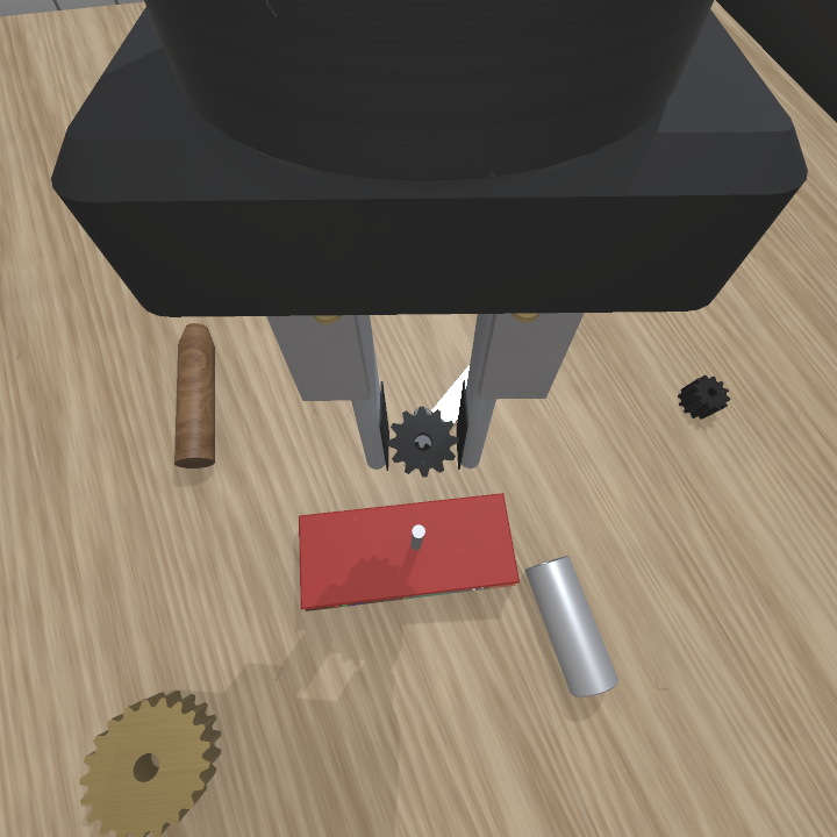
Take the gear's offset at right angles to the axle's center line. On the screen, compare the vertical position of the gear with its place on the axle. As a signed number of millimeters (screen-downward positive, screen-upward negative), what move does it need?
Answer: +30.9 mm
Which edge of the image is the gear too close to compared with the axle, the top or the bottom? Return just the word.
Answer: top
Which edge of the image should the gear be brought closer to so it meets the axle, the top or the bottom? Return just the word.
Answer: bottom
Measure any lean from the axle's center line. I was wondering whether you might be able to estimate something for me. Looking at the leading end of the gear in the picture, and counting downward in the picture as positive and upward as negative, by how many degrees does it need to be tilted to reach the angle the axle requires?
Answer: +15°
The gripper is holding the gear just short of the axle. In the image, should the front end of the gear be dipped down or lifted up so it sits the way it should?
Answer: down
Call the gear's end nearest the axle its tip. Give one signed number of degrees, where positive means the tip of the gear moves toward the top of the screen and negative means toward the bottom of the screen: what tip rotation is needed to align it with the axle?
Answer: -15
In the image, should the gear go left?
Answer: Yes
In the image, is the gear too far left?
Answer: No
